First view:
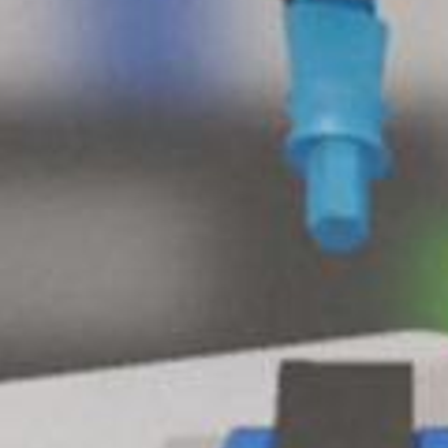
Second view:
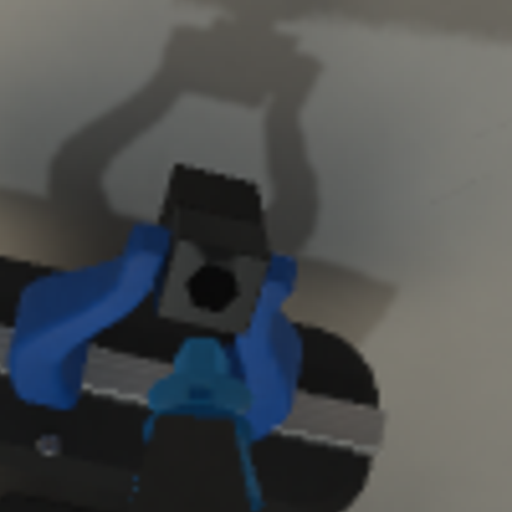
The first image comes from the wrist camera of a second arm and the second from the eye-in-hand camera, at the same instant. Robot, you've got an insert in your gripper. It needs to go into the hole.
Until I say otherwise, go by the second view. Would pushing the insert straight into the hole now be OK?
No. Swing the insert's rear end 2 deg right, pivoting on its tip. Twist it 13 deg clockwise, as seen from its rear end. Move the insert 2.6 mm right and 0.6 mm to the near side. Then guide it straight in.
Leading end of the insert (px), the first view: x=338, y=232
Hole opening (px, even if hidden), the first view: x=349, y=389
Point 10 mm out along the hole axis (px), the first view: x=352, y=322
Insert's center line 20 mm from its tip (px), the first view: x=336, y=121
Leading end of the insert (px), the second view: x=201, y=358
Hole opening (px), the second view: x=212, y=288
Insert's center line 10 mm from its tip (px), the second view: x=200, y=389
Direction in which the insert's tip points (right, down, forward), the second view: [0.04, -0.41, 0.91]
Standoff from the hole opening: 23.3 mm
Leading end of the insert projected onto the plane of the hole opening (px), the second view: x=197, y=293
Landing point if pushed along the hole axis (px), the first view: x=330, y=383
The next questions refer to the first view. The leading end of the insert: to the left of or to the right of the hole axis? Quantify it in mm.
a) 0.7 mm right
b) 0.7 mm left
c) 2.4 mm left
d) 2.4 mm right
c
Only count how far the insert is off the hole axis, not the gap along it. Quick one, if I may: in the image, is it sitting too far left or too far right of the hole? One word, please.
left
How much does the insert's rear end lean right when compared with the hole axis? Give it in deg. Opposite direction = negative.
-3
